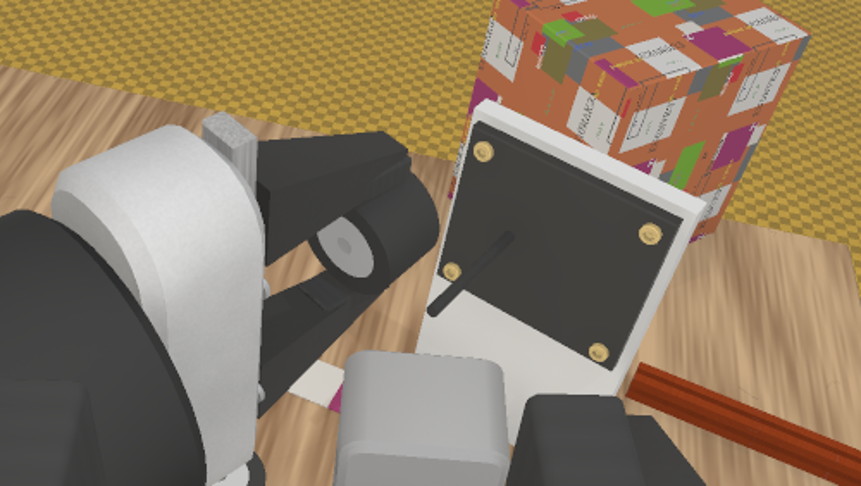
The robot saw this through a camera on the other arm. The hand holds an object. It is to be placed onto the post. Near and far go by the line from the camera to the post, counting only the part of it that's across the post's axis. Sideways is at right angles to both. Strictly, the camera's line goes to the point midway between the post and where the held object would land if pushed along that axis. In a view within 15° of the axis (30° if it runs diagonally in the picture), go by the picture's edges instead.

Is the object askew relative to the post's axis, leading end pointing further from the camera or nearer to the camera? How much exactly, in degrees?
Nearer, 10°
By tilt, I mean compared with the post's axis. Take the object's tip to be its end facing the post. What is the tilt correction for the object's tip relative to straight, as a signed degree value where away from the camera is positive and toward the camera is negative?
+10°
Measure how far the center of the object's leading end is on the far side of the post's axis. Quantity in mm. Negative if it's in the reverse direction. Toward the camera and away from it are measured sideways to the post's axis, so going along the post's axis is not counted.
-21
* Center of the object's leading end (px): [396, 203]
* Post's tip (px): [431, 311]
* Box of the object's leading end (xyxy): [353, 152, 441, 252]
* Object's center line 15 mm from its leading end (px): [356, 235]
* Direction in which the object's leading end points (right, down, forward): [0.68, -0.59, 0.44]
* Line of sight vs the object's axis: 55°
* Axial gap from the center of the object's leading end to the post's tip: 3 mm
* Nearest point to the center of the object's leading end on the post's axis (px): [425, 318]
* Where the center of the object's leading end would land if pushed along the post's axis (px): [403, 197]
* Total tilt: 10°
